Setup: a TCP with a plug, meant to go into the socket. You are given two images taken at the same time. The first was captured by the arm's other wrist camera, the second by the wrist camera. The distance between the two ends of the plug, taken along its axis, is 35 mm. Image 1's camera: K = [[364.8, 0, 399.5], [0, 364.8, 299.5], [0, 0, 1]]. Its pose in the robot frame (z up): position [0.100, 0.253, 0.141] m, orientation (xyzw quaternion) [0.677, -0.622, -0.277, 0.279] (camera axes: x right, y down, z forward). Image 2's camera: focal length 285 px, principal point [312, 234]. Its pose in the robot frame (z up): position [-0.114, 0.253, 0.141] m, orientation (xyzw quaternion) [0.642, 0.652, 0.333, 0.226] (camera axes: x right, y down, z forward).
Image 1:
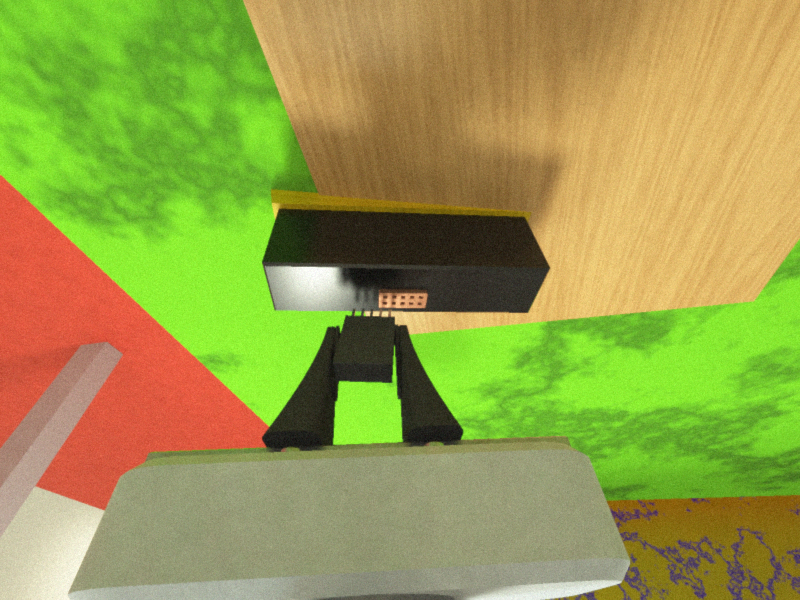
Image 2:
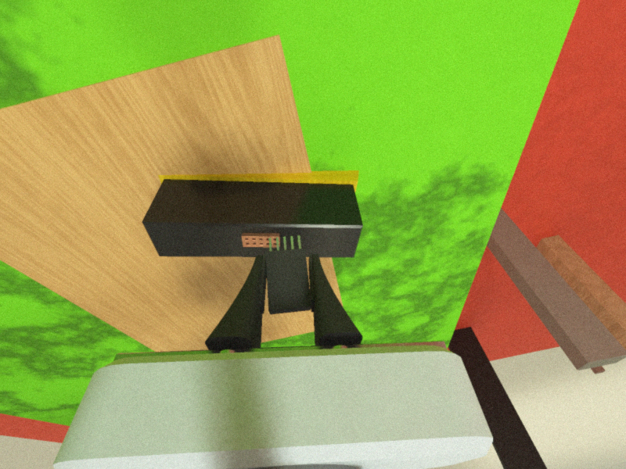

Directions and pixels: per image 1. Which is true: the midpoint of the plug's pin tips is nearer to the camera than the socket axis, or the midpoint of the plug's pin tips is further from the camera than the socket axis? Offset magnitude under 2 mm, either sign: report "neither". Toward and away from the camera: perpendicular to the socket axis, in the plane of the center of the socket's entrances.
further
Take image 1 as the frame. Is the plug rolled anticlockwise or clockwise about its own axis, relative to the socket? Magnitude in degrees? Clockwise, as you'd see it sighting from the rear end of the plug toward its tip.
2 degrees anticlockwise
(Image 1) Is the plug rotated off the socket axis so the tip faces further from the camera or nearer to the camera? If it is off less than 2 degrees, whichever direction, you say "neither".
further
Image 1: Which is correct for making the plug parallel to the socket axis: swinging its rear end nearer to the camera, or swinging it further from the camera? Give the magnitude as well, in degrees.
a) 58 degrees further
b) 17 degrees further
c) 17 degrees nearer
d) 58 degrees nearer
b
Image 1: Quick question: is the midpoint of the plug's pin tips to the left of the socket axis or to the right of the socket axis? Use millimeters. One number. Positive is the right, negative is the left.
-12.3
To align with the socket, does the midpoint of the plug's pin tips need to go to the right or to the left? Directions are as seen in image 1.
right
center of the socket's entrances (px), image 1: [402, 300]
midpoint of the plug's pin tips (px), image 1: [372, 313]
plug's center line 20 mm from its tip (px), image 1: [367, 343]
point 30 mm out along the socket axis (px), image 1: [407, 365]
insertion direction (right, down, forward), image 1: [-0.05, -0.73, 0.69]
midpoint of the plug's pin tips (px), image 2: [284, 238]
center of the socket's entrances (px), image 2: [261, 241]
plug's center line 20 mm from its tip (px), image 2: [287, 277]
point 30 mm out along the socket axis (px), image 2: [256, 292]
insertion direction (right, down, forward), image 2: [-0.05, -0.73, 0.69]
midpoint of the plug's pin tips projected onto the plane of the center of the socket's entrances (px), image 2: [284, 235]
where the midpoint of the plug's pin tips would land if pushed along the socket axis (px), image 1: [372, 309]
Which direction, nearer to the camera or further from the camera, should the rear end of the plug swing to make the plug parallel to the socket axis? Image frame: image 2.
nearer
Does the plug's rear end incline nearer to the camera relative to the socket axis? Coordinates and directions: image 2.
no
